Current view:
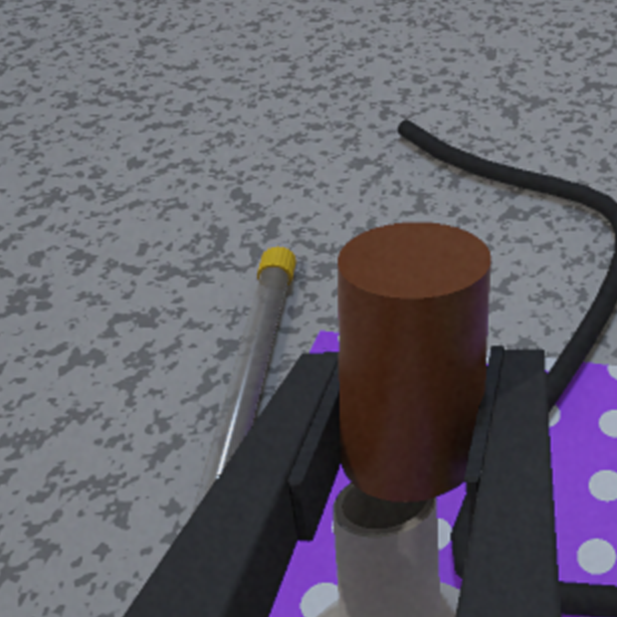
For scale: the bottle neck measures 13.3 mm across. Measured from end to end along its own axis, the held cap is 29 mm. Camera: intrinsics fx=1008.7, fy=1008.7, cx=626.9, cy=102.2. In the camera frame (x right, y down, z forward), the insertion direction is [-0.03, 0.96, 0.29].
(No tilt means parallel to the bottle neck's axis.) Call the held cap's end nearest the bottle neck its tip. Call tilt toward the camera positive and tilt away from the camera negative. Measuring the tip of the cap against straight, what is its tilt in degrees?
-5°

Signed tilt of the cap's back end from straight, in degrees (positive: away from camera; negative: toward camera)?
-5°

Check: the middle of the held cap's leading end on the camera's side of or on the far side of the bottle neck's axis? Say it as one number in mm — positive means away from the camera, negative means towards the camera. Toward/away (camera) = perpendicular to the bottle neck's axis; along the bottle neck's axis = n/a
-2

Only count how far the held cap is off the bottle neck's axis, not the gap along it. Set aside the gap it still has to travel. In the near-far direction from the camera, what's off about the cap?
It's too near the camera.

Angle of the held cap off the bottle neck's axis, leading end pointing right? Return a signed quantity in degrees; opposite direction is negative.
-3

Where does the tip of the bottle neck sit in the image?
[385, 500]

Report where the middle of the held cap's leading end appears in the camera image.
[412, 453]

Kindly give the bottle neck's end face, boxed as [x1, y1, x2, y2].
[332, 467, 436, 535]

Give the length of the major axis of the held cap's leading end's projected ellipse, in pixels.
142

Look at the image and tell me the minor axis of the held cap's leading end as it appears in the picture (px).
94

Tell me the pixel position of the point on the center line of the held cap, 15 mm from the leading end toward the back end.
[414, 354]

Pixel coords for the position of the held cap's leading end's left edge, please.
[340, 459]

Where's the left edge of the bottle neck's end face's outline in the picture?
[332, 507]

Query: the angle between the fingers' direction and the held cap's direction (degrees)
90

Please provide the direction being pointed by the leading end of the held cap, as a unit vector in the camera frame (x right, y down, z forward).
[-0.09, 0.93, 0.36]

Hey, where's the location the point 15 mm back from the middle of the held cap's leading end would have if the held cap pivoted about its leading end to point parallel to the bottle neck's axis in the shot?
[408, 348]

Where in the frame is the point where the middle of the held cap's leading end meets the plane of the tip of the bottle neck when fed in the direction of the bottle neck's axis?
[414, 504]
